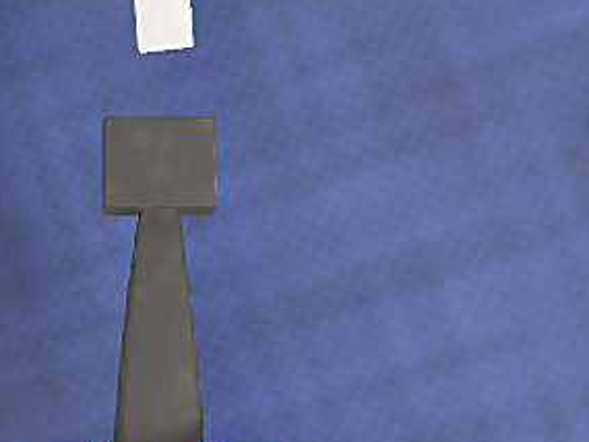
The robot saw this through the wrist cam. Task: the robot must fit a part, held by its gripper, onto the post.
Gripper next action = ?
Tilt the part's tail end 4° right and 2° closer to the camera, pivoting on its leading end. Turn it 9° counterclockwise, as seen from its tail end. Shift the part 1.3 mm right and 2.0 mm farther from the camera. Then guide it straight on.
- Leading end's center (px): (159, 123)
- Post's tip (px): (165, 49)
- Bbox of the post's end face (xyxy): [137, 44, 193, 53]
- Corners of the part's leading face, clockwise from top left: (102, 115), (216, 116), (212, 130), (105, 130)
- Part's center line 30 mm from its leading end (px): (158, 415)
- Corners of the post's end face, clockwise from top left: (137, 50), (192, 44), (193, 47), (139, 53)
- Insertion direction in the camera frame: [-0.07, -0.99, 0.08]
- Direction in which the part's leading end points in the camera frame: [0.00, -1.00, 0.04]
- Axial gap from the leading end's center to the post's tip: 8.5 mm
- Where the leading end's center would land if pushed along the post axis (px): (153, 43)
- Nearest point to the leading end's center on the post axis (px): (171, 127)
